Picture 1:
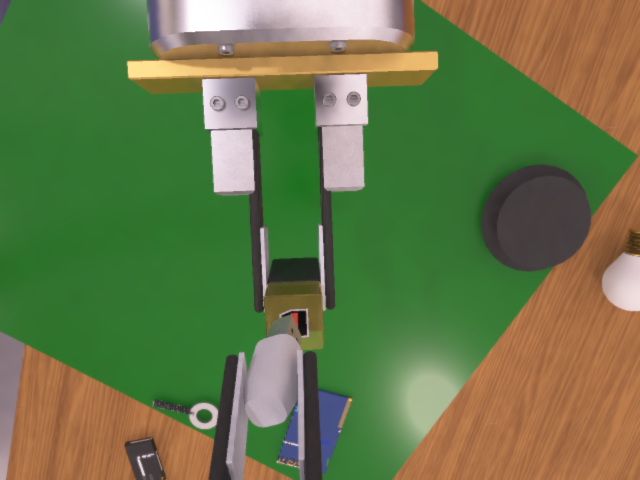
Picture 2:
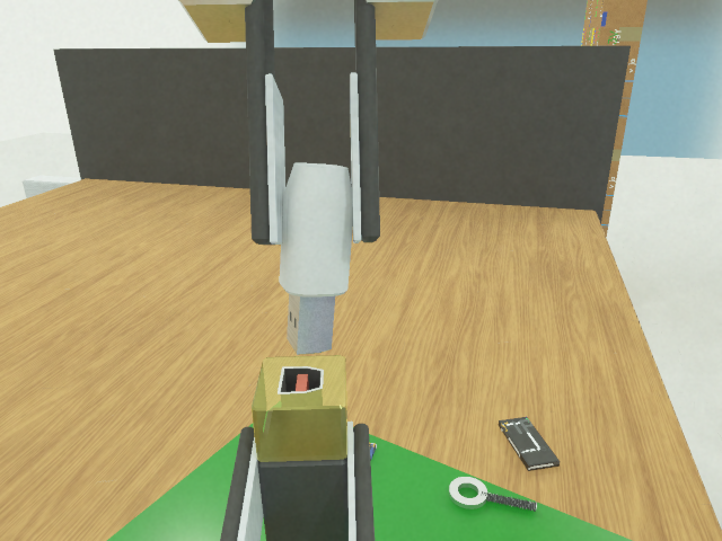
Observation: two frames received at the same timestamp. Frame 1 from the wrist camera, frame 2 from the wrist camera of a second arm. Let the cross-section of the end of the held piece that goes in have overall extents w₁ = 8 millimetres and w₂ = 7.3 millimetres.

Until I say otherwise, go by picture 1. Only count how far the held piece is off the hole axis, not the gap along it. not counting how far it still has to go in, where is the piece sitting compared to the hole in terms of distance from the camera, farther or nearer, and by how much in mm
nearer, 2.6 mm
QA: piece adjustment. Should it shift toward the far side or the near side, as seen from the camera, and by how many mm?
Far side, 2.6 mm
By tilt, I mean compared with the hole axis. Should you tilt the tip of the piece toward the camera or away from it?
away
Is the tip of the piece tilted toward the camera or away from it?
toward
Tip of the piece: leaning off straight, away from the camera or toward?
Toward
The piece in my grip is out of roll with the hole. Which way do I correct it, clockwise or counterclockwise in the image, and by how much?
Clockwise, by 18.9°.
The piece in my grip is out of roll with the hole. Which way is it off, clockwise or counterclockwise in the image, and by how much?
Counterclockwise, by 18.9°.
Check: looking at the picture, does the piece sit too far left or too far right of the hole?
Too far left
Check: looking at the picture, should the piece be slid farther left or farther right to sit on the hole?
Farther right
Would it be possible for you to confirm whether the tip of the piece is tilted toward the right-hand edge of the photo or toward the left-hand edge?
It is tilted toward the right-hand edge.
